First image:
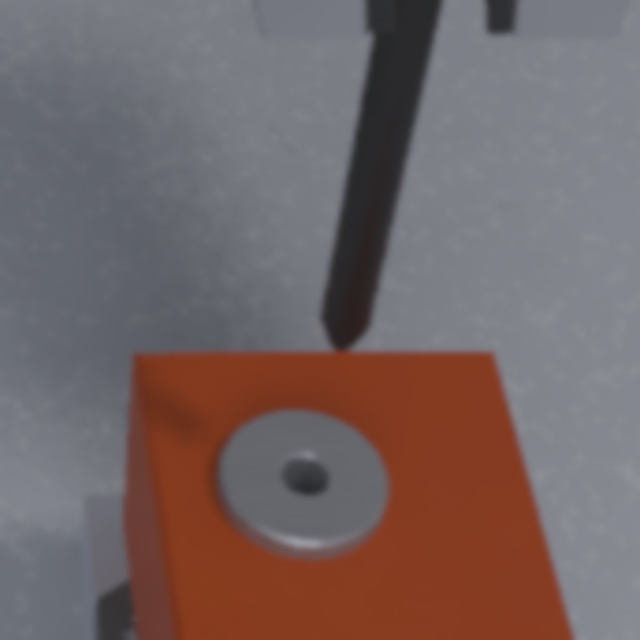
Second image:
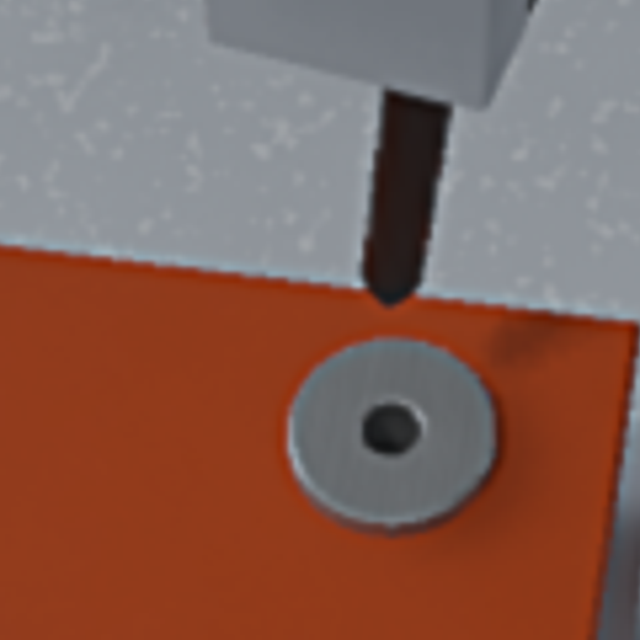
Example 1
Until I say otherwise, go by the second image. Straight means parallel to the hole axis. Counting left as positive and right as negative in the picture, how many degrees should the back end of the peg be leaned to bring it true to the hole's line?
6°
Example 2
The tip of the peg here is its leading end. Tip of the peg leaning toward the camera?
No
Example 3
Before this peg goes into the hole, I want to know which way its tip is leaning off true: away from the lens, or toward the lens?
Away from the lens
